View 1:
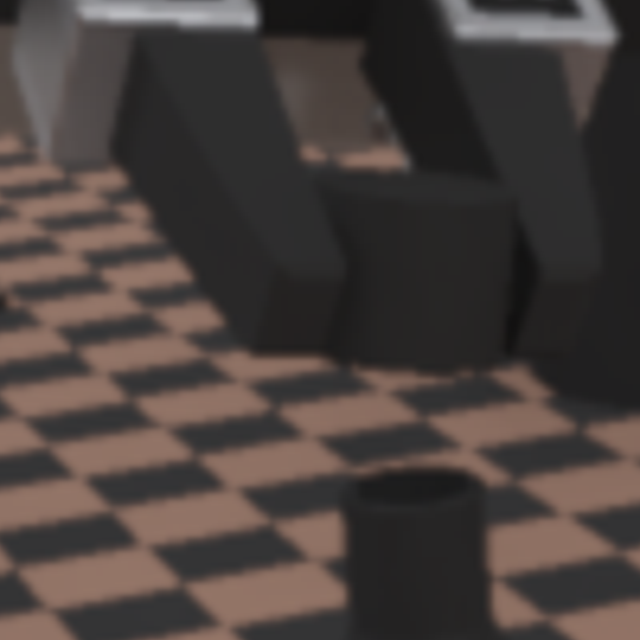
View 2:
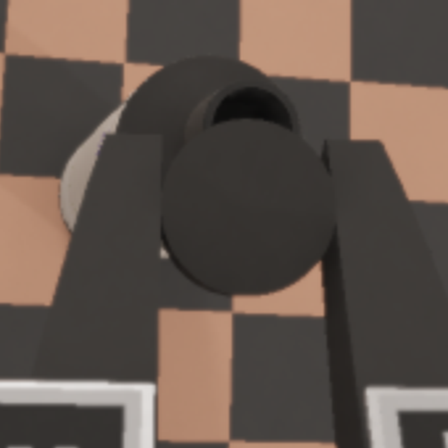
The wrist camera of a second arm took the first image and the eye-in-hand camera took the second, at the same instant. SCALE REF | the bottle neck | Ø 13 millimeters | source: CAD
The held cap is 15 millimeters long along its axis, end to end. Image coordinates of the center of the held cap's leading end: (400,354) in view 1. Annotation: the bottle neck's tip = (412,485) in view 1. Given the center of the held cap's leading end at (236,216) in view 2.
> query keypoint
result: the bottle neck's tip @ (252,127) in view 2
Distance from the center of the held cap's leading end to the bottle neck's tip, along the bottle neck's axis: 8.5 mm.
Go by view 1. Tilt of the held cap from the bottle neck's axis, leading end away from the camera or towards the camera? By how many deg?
Towards, 3°
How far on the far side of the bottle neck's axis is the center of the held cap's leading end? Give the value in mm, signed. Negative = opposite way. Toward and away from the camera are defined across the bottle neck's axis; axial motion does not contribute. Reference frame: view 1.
12.6
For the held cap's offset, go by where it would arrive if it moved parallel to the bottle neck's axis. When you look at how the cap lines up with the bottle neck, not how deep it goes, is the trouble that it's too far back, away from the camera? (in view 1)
Yes
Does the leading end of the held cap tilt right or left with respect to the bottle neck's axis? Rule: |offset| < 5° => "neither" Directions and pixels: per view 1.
Left
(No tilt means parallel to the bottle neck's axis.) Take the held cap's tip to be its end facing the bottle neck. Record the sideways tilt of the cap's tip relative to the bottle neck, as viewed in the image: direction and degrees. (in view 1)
Left, 9°
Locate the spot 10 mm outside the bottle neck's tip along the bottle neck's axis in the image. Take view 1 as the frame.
(404,375)
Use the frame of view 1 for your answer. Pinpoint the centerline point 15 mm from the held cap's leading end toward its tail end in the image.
(414,188)
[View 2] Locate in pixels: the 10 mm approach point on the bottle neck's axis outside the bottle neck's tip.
(274,116)
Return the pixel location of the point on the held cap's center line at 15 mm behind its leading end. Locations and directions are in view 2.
(248,206)
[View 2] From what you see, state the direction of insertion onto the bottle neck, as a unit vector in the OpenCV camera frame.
[-0.20, 0.22, 0.95]
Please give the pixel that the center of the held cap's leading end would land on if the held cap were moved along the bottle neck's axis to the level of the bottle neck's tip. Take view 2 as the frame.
(219,220)
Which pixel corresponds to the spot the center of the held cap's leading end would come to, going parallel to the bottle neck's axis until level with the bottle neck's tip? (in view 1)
(406,444)
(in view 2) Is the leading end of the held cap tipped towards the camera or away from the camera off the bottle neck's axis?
Away
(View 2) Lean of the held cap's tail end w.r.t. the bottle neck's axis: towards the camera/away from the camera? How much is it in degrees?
Towards, 8°
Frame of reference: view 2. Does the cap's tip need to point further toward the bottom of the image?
No
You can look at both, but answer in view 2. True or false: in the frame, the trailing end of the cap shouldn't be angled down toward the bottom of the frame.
False
